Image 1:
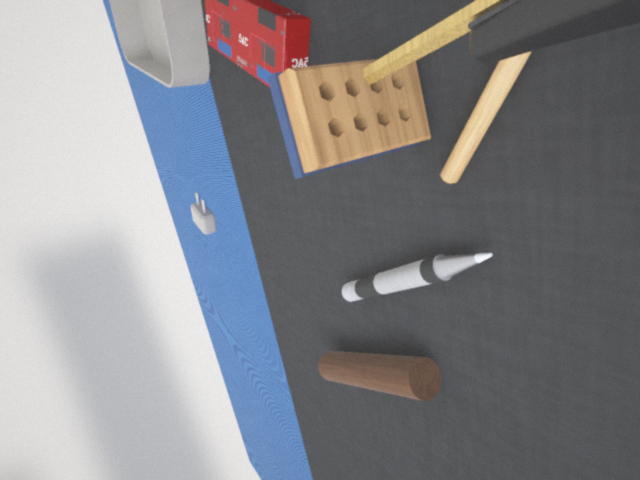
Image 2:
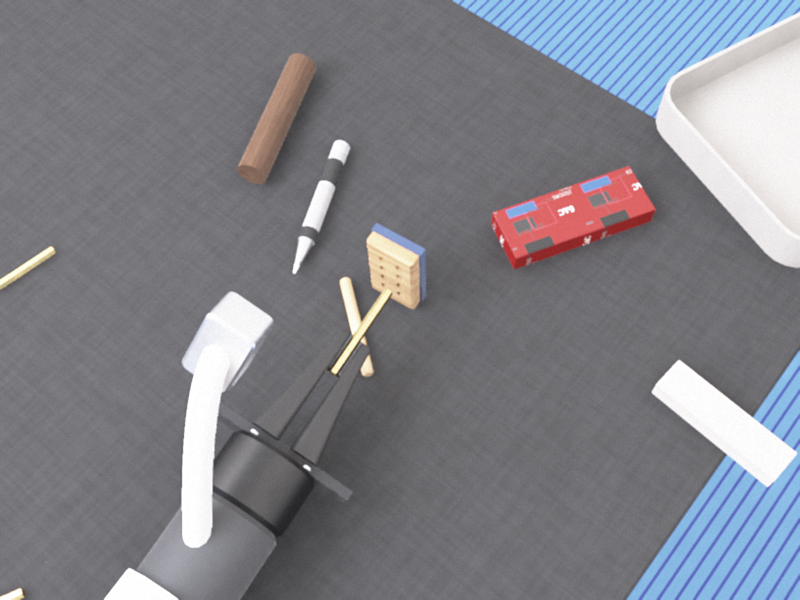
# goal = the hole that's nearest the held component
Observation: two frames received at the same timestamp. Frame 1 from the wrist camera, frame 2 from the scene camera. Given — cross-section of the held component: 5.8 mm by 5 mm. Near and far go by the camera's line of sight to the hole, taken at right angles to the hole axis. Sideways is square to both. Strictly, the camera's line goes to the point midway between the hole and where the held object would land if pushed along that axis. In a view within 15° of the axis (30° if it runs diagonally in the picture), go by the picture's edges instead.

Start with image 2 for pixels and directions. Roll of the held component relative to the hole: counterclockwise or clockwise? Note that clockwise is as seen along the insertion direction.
clockwise

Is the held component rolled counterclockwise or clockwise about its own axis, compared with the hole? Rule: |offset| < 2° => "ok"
clockwise

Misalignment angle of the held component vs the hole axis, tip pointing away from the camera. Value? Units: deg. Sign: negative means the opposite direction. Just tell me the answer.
-1

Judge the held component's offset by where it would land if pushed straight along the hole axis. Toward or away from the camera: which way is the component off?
Toward the camera

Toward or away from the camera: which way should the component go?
Away from the camera

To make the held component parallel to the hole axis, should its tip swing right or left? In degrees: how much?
right, 2°

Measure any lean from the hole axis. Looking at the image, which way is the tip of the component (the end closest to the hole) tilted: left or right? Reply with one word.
left
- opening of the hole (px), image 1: [352, 87]
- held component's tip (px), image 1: [369, 75]
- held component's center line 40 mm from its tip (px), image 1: [488, 7]
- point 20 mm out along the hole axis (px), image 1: [393, 65]
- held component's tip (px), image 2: [389, 290]
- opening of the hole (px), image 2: [399, 278]
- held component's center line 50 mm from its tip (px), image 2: [343, 357]
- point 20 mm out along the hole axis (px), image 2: [382, 302]
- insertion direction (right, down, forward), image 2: [0.54, -0.75, 0.38]
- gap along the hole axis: 12.2 mm
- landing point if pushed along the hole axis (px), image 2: [399, 275]
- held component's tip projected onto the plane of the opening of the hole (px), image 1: [346, 88]

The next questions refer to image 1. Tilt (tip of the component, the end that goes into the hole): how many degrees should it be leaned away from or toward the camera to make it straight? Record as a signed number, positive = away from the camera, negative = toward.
2°
